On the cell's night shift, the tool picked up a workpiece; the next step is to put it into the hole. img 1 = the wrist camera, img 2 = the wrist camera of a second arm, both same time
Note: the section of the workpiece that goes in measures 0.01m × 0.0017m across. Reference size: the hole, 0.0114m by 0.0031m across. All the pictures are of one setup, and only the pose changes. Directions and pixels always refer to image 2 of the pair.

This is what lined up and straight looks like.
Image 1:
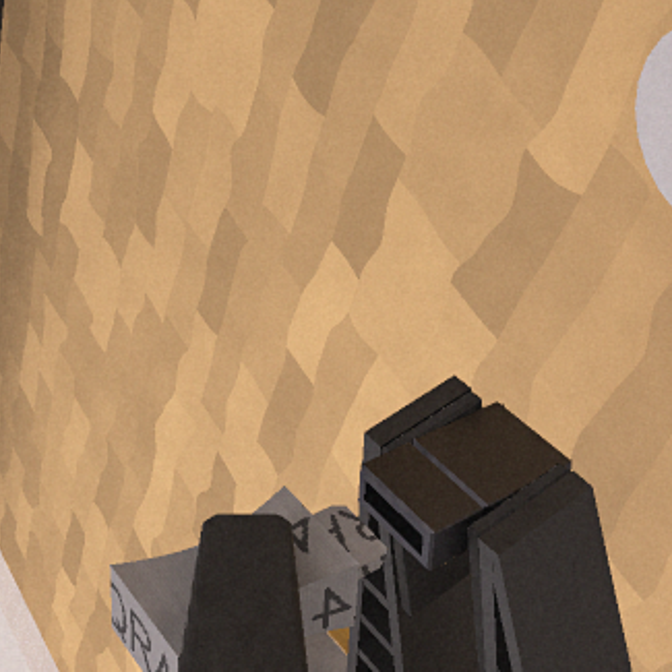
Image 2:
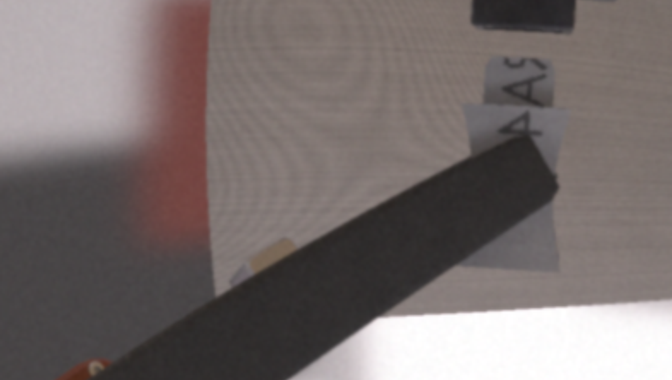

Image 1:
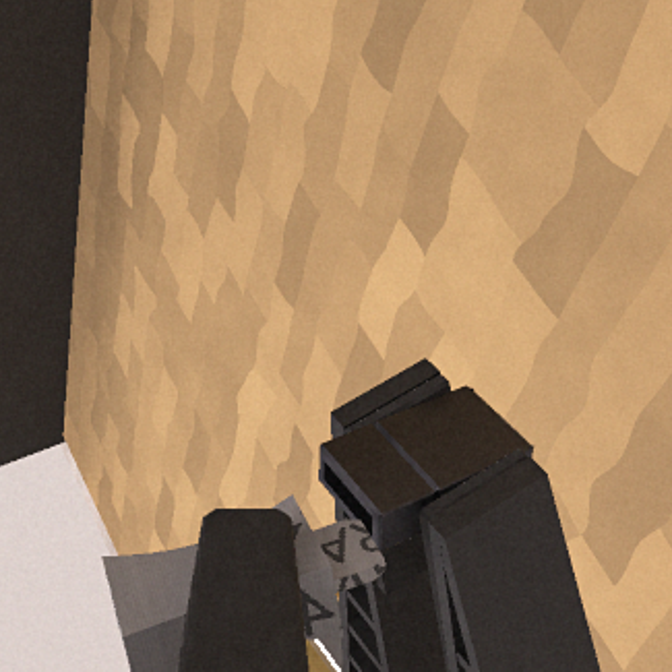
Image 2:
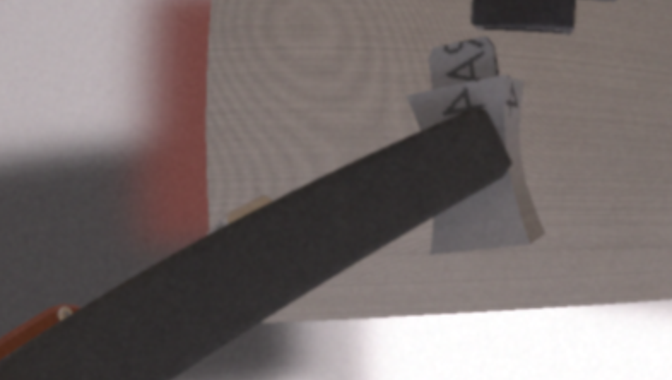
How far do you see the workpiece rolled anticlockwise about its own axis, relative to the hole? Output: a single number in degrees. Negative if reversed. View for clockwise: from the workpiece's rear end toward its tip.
+13
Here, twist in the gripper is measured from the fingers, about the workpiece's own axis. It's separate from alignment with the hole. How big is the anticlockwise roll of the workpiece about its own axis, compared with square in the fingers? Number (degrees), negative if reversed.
+11
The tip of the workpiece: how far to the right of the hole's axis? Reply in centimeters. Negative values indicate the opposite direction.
-0.90

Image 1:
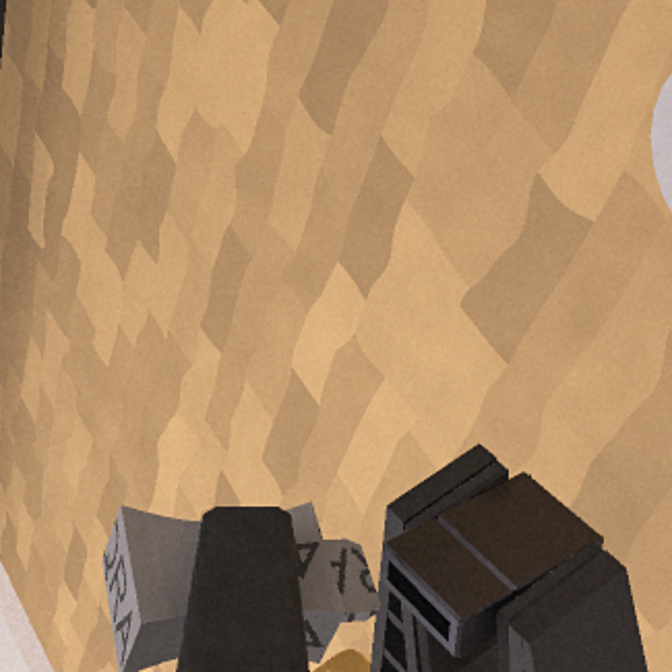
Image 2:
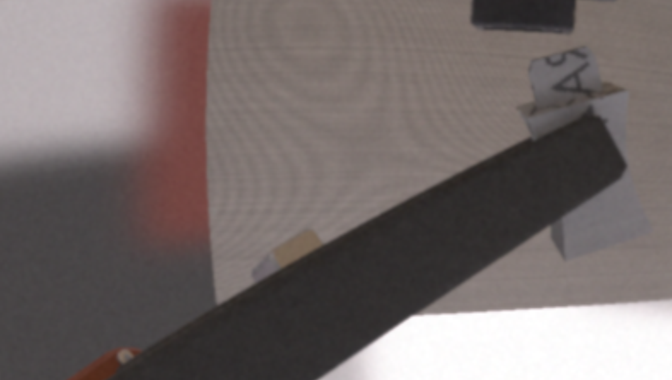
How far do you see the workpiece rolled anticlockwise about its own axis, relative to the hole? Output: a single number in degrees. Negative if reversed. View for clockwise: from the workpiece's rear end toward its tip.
-12
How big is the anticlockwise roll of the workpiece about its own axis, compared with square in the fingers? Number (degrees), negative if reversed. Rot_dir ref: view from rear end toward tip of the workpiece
-10
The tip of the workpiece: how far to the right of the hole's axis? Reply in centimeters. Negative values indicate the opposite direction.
+0.54

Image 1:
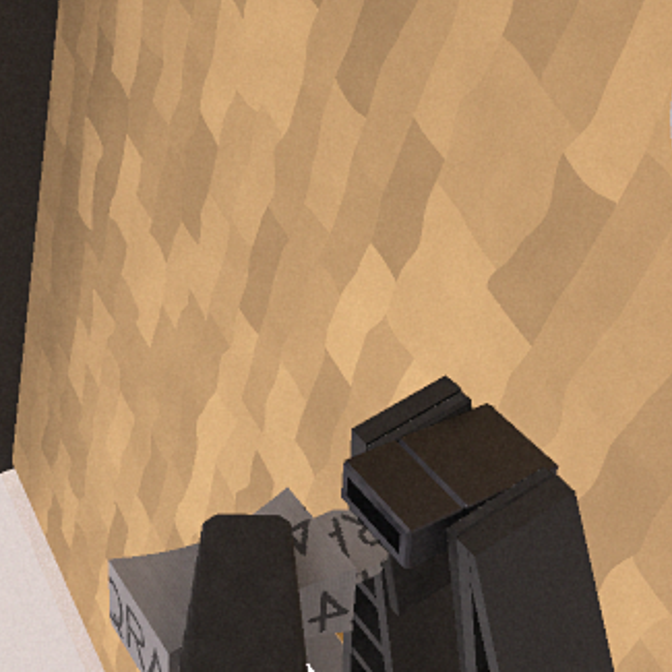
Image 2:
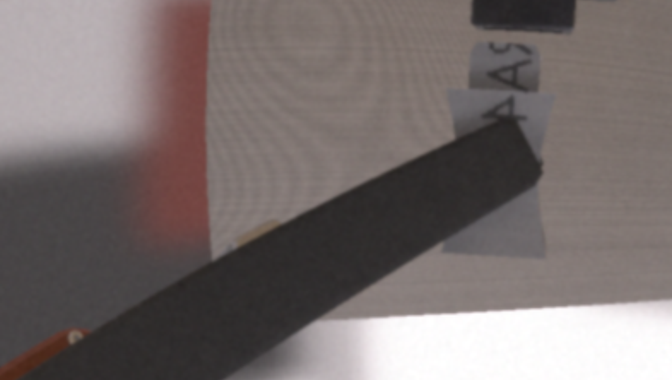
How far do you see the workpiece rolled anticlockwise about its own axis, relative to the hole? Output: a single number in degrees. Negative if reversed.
0
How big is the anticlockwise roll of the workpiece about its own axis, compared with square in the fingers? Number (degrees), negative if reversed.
0
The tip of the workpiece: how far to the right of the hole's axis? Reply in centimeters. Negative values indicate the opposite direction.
-0.22

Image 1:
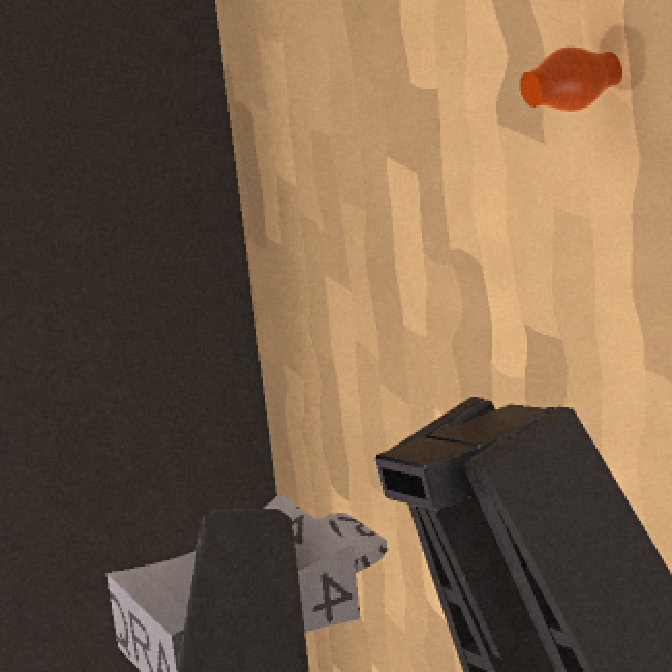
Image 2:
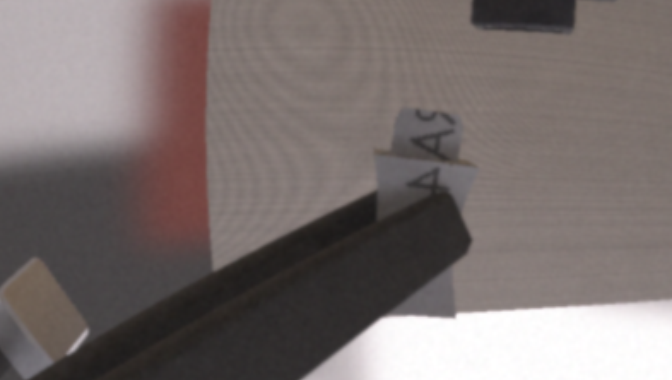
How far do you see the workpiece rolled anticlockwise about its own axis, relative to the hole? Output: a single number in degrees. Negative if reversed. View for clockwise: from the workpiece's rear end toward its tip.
-18
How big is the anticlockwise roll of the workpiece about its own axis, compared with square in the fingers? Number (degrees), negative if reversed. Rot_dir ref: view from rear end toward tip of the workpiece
+14
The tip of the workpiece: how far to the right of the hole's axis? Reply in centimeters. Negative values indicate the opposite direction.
-1.26
